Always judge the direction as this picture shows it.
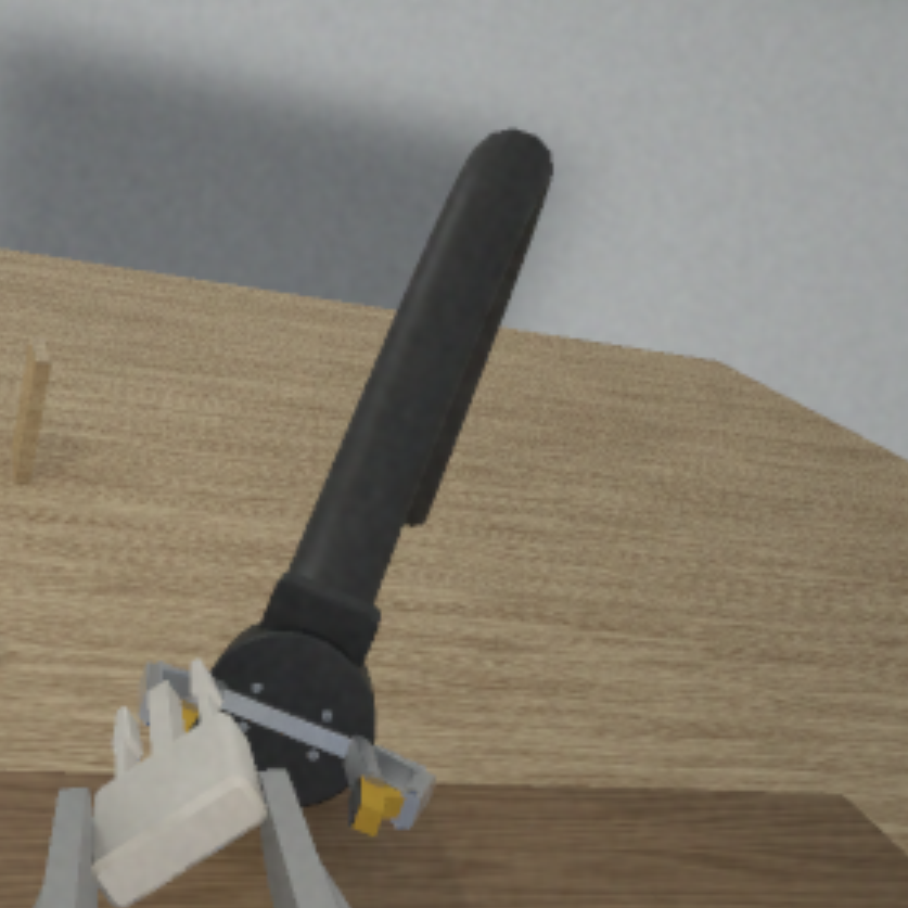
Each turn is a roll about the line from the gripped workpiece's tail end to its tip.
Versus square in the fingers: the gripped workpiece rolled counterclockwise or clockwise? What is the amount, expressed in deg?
Counterclockwise, 29°

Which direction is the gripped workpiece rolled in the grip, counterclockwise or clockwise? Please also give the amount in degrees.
Counterclockwise, 29°
